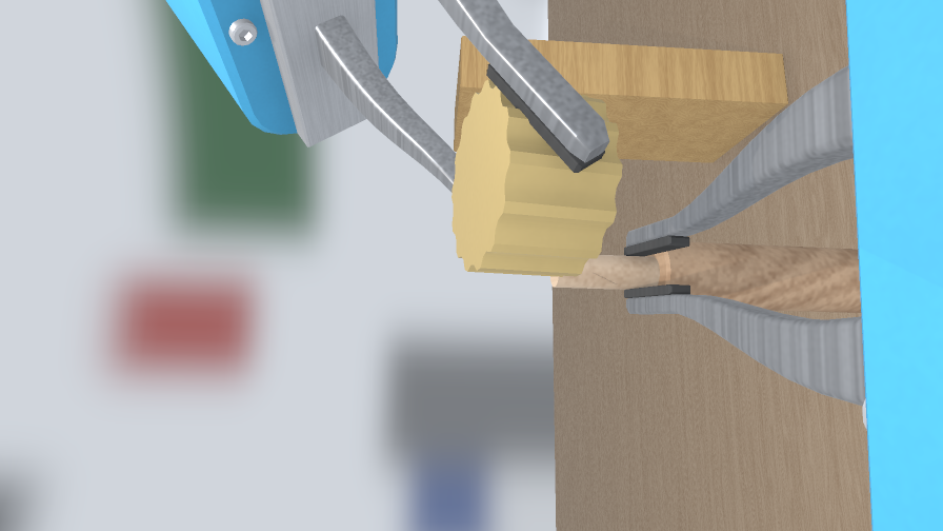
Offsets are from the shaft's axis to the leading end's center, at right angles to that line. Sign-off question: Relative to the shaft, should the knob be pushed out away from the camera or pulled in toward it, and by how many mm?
Out away from the camera, 31 mm
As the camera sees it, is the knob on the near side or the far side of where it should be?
the near side
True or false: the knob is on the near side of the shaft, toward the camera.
True
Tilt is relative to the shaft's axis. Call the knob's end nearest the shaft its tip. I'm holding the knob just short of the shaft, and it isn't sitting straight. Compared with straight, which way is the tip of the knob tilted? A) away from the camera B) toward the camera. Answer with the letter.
A
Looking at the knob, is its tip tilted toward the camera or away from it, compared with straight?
away
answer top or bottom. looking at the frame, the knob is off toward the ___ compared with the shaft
top
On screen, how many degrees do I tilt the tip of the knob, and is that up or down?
2°, up
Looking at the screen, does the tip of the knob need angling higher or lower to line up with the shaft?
Higher
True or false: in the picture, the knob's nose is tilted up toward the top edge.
False
